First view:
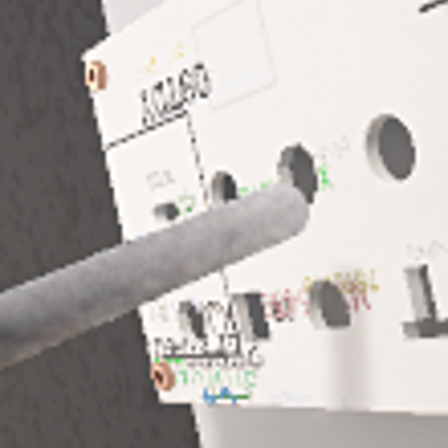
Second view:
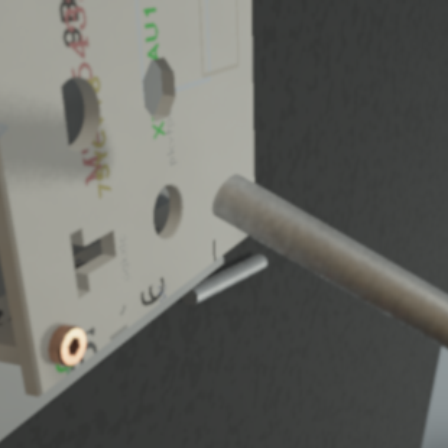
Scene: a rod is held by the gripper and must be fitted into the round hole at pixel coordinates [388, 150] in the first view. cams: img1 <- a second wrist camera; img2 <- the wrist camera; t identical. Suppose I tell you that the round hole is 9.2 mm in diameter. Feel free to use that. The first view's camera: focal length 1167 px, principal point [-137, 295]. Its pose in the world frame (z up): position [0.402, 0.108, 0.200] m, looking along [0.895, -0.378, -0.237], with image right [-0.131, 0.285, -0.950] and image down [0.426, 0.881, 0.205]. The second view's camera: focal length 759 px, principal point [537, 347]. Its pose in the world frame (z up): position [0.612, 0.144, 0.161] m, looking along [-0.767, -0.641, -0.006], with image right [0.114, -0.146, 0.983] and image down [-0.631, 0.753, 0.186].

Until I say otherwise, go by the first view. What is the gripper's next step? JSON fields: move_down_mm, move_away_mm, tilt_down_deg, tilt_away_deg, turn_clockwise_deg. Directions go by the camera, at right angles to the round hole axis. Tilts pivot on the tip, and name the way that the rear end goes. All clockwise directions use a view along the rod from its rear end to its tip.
{"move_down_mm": -4.8, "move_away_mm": -6.6, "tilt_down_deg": -7, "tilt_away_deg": 18, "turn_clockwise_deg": 0}
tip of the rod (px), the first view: [283, 210]
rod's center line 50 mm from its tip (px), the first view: [8, 327]
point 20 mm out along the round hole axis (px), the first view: [254, 178]
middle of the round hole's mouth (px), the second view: [168, 212]
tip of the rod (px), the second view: [227, 195]
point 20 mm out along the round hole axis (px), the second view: [284, 234]
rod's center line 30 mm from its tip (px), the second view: [391, 290]
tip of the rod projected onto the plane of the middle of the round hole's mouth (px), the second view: [150, 180]
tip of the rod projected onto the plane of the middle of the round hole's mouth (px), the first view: [363, 192]
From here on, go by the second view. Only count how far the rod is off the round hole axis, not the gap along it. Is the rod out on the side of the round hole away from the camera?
No
